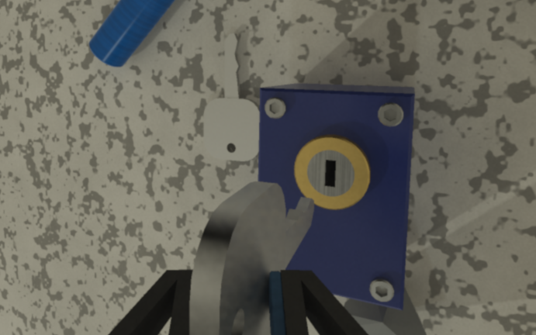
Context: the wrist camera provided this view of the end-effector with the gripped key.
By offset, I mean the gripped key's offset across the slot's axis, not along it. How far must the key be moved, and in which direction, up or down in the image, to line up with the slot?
1.0 mm up

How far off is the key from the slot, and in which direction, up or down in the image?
1.0 mm down

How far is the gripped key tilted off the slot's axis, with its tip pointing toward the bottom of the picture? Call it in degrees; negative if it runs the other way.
+1.2

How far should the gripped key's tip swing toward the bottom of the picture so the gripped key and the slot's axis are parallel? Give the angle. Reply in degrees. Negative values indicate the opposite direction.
-1.2

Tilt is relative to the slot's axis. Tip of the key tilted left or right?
Left

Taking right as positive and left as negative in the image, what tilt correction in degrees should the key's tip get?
1.8°
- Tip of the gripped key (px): (308, 204)
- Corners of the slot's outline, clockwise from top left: (325, 159), (336, 160), (335, 187), (324, 185)
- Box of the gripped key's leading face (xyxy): [303, 199, 314, 209]
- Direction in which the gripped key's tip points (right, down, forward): [0.35, -0.05, 0.93]
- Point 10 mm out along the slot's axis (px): (322, 182)
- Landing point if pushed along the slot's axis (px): (329, 177)
